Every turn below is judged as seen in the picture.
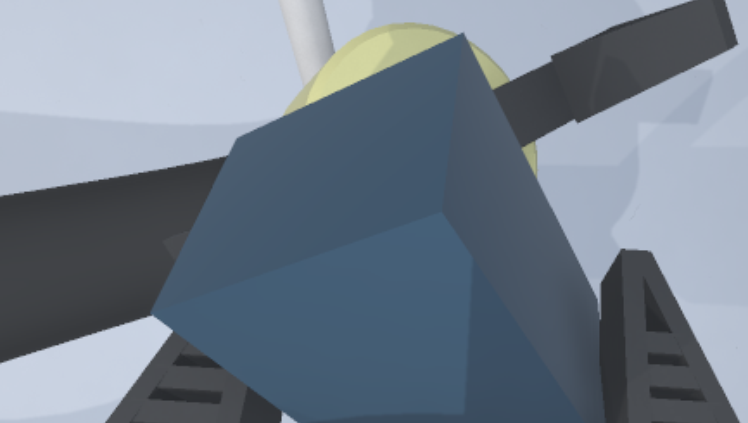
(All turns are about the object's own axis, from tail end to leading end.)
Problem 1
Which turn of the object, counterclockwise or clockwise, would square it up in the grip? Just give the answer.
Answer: clockwise
